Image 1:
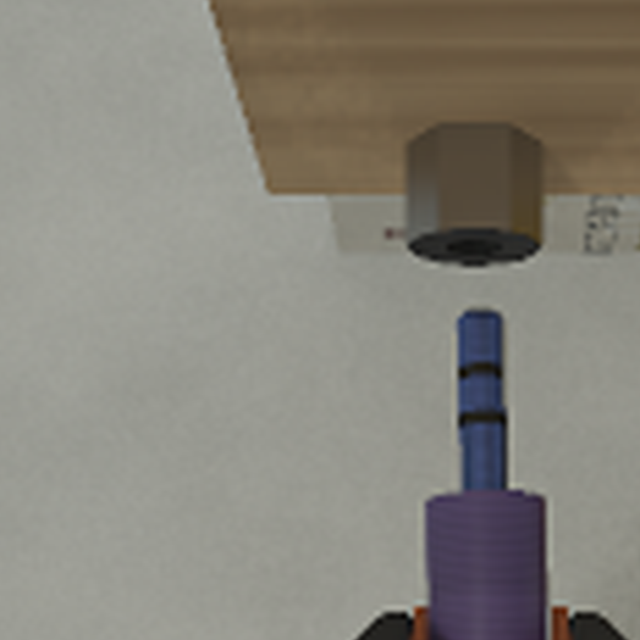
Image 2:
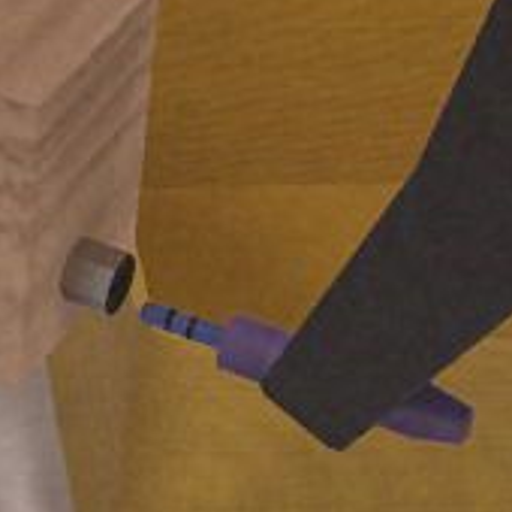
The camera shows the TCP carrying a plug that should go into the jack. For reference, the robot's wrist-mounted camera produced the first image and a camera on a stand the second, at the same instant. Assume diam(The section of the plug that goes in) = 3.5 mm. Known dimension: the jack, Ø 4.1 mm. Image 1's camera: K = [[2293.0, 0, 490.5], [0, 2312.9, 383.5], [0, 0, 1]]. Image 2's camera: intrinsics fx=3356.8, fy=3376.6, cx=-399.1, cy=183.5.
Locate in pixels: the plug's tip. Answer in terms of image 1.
(479, 312)

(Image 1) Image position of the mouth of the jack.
(474, 247)

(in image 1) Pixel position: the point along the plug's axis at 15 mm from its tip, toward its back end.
(485, 514)

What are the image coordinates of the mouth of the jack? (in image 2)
(120, 284)

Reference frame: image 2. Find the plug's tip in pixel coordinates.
(143, 310)

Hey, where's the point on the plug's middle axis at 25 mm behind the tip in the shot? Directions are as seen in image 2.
(297, 366)

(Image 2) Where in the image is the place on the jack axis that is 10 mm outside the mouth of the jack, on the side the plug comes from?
(180, 307)

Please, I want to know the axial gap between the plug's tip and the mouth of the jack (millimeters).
4 mm

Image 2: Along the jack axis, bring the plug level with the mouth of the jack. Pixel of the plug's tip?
(119, 301)

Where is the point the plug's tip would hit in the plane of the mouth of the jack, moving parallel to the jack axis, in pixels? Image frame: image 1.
(479, 260)

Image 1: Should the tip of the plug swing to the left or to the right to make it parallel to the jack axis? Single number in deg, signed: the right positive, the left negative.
1.6

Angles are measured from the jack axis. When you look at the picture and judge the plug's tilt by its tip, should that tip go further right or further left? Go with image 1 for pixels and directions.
The tip should go further right.

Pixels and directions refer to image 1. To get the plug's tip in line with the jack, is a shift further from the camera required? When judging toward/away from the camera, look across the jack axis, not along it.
No

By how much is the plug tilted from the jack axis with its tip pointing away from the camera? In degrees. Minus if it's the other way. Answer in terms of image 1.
0.1

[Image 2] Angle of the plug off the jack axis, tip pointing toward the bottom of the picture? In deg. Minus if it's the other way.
1.1

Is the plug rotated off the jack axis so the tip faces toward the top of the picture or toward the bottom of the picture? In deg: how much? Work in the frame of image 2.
Down, 1.1°
